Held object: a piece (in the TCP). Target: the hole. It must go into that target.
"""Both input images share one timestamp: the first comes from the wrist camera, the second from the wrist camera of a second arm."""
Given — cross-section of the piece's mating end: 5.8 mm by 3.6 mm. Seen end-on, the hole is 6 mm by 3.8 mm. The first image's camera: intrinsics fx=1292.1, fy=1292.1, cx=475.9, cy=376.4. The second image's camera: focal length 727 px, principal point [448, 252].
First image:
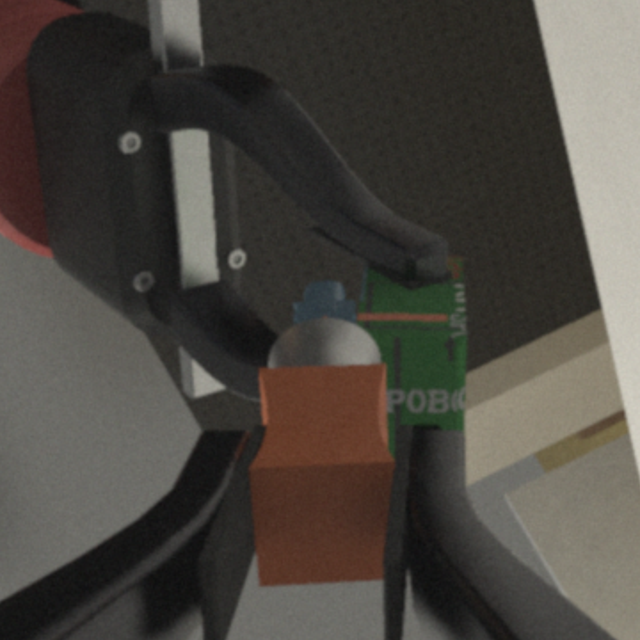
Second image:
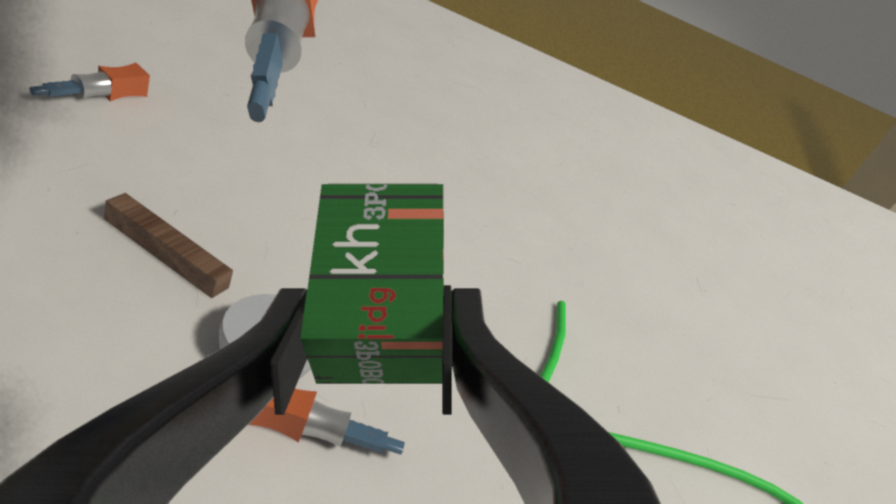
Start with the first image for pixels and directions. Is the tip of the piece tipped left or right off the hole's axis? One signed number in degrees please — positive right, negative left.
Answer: -4
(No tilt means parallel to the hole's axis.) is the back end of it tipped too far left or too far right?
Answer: right
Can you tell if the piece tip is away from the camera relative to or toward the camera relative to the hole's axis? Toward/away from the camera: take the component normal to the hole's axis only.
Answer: Toward
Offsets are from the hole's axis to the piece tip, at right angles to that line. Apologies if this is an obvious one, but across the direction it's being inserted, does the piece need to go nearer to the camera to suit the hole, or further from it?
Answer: further
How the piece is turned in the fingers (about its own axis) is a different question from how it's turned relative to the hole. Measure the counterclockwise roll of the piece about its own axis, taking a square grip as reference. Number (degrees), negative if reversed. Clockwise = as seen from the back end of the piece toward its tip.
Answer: 0
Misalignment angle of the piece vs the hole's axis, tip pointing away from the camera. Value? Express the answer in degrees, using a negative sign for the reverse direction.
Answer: 0
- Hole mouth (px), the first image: [426, 433]
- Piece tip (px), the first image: [324, 291]
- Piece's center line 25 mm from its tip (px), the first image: [325, 366]
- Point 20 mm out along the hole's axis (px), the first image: [425, 495]
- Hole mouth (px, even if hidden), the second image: [409, 214]
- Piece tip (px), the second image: [256, 112]
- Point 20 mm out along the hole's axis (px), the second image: [411, 148]
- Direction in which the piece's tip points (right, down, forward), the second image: [0.00, 0.76, -0.64]
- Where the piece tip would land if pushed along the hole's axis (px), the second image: [243, 168]
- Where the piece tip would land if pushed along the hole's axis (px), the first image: [332, 251]
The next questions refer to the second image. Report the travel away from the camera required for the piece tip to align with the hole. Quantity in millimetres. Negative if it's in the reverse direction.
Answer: 8
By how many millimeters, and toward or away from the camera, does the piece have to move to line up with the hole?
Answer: 8 mm away from the camera.
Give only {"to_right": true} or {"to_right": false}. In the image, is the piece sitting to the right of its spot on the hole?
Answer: {"to_right": false}
